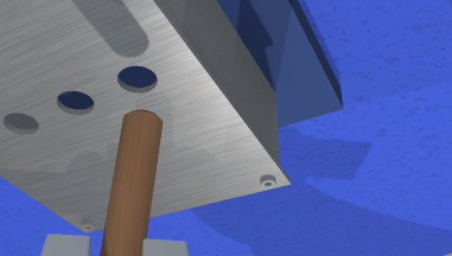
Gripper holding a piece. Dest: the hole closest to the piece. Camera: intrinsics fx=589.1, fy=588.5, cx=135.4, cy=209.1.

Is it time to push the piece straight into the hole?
No. Swing the piece's rear end 4° to the right and 7° nearer to the camera, pivoting on its tip. Shift the piece 2.2 mm to the left and 2.2 mm further from the camera. Then push it straight in.
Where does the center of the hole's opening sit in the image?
(137, 79)
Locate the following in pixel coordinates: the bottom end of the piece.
(143, 118)
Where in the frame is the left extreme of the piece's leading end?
(127, 116)
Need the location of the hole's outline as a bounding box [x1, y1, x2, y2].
[117, 66, 157, 93]
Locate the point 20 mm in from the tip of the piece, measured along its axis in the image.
(131, 194)
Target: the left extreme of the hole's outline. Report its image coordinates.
(117, 78)
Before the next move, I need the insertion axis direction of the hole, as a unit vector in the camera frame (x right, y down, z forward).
[0.06, -0.88, 0.48]
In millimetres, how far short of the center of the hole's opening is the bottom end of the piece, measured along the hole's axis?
13.6 mm
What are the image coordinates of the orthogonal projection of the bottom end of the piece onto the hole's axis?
(133, 123)
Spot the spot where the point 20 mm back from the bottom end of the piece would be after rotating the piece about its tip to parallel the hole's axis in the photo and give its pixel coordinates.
(138, 190)
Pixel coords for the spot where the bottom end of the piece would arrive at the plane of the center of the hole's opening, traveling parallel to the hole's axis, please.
(146, 74)
